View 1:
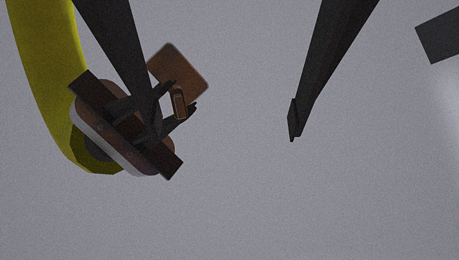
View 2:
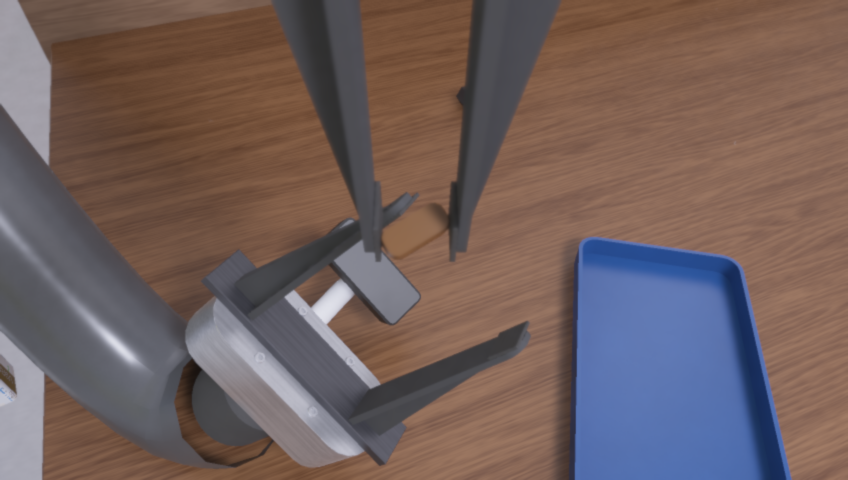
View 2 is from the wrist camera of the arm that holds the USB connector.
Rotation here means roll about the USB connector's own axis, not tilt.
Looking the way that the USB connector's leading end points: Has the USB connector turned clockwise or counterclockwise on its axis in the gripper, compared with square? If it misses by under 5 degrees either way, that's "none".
Counterclockwise
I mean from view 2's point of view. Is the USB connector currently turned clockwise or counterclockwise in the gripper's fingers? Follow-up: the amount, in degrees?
Counterclockwise, 31 degrees
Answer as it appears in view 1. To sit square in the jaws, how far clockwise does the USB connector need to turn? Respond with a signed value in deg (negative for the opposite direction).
-31
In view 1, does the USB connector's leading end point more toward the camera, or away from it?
Toward
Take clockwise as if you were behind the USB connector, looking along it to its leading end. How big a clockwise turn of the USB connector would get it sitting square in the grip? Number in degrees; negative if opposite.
+31
